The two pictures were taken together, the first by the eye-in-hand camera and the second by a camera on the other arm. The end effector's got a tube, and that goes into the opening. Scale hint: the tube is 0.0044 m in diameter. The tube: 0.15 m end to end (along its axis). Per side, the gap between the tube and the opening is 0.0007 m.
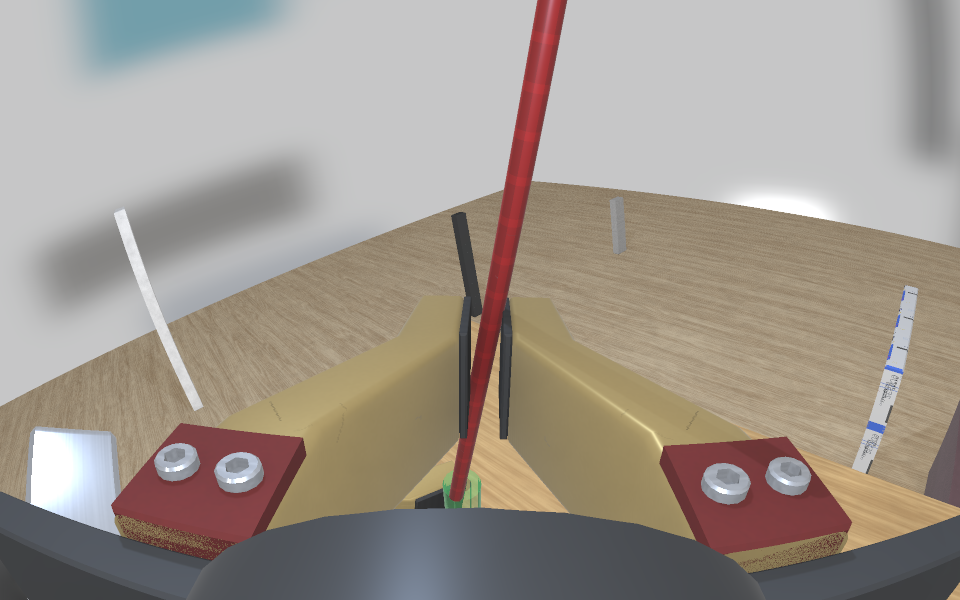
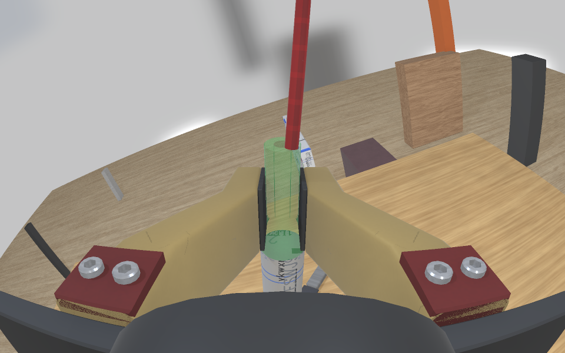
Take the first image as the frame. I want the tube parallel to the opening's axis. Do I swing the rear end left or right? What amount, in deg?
7 deg left
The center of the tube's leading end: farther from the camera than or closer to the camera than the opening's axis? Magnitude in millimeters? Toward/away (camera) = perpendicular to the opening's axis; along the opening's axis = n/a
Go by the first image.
4.4 mm closer
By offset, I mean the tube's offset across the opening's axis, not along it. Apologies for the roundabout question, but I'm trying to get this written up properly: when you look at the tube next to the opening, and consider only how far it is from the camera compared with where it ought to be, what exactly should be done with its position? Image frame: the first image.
Move it farther from the camera
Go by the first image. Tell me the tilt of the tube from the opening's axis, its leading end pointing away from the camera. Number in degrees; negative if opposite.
1
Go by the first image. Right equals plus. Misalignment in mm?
-2.0 mm
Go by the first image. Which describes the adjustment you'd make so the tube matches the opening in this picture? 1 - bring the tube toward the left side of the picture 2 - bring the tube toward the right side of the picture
2
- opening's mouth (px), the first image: (461, 484)
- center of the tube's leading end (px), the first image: (456, 495)
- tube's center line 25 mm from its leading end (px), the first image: (465, 451)
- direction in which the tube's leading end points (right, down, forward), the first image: [-0.13, 0.78, 0.61]
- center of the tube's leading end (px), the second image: (291, 147)
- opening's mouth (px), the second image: (282, 144)
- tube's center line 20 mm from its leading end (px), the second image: (296, 85)
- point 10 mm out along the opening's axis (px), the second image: (282, 115)
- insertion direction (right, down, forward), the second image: [0.00, 0.86, 0.50]
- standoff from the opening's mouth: 0.4 mm
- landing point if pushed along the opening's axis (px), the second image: (291, 148)
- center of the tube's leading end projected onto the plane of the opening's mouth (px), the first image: (456, 496)
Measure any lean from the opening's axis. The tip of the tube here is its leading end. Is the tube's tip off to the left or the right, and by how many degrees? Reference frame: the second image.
The left, 4°
